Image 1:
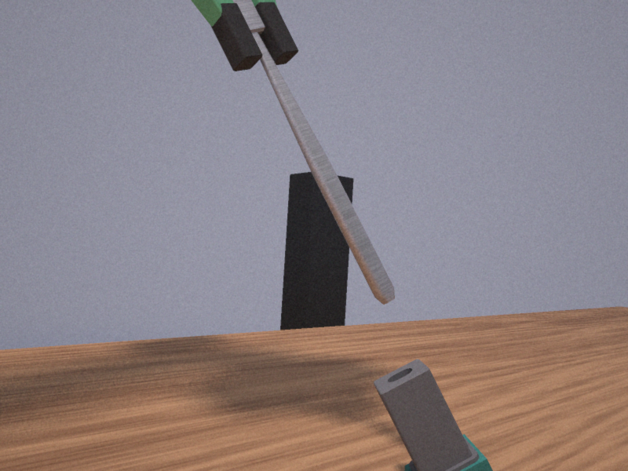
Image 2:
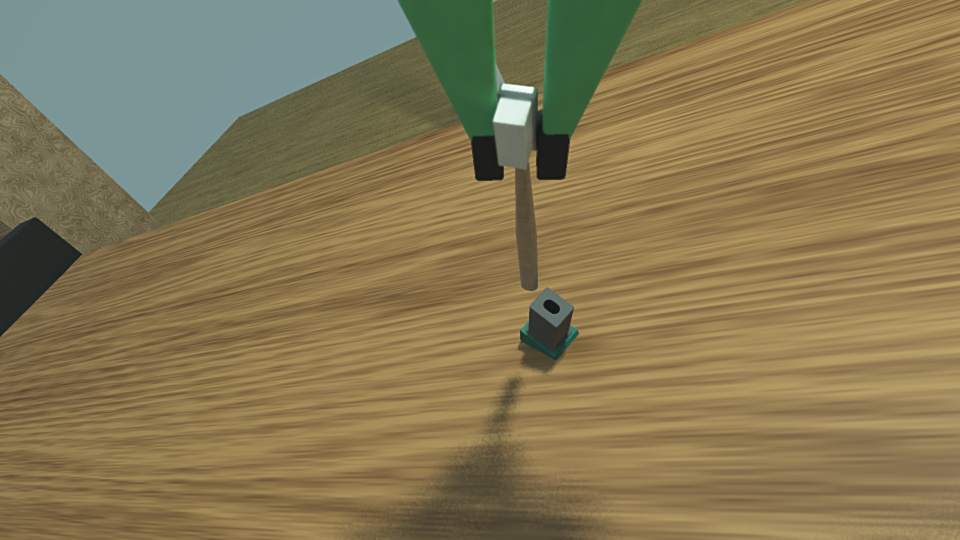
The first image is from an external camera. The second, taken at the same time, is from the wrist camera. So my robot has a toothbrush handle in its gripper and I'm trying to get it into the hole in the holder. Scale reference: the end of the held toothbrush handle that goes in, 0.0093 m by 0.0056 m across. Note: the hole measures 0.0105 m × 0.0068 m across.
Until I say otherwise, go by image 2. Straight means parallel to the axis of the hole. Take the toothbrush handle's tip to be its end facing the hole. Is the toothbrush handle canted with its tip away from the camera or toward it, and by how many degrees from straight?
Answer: Tip away from the camera, 2.9°
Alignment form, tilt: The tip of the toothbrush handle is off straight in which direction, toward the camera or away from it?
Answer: The tip is off straight by 2.9° away from the camera.
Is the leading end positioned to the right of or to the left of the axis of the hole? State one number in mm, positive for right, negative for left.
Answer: -13.0
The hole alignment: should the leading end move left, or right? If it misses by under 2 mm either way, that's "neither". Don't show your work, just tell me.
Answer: right
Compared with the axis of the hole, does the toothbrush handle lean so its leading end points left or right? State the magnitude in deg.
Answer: 2.0 degrees right
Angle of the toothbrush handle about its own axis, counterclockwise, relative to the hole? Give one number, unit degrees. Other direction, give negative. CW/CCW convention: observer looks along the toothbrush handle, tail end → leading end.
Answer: +26.6
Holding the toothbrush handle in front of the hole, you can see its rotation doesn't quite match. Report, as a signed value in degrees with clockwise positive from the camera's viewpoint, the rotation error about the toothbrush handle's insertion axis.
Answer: -26.6 degrees
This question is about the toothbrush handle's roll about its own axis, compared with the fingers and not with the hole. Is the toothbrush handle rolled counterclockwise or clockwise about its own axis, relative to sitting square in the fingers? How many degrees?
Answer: 13.3 degrees clockwise
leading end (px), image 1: [389, 301]
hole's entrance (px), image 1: [399, 375]
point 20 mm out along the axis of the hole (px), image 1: [376, 328]
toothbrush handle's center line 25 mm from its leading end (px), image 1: [360, 245]
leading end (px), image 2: [529, 287]
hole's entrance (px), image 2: [551, 306]
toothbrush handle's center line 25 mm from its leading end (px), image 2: [528, 268]
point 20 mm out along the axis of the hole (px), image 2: [553, 292]
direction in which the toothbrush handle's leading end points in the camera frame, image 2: [0.12, 0.40, 0.91]
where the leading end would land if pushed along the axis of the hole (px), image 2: [528, 306]
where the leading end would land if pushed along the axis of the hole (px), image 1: [417, 358]
